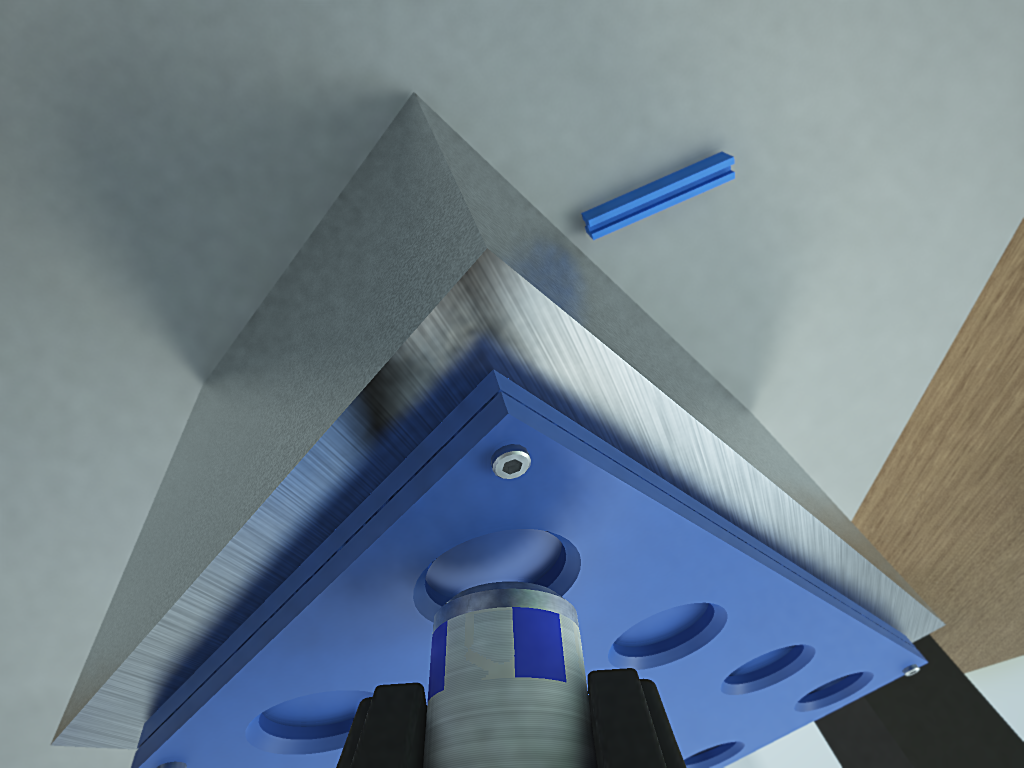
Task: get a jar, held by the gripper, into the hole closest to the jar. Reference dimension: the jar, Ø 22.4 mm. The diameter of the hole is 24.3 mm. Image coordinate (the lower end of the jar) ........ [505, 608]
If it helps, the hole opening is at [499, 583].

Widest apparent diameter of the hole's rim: 147 px
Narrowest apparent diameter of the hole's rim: 79 px
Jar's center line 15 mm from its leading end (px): [508, 717]
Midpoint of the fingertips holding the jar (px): [510, 732]
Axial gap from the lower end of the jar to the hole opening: 4 mm
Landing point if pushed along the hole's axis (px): [499, 583]
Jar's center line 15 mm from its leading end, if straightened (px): [528, 711]
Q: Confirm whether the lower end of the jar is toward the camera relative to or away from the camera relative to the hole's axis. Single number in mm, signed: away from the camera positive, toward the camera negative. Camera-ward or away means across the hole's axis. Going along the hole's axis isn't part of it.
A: 0
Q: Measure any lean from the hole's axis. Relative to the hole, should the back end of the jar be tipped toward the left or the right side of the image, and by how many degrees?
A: Toward the right side, 11 degrees
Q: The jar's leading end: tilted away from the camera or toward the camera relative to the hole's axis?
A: Toward
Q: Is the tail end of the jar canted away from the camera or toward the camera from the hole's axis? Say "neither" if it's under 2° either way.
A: Away
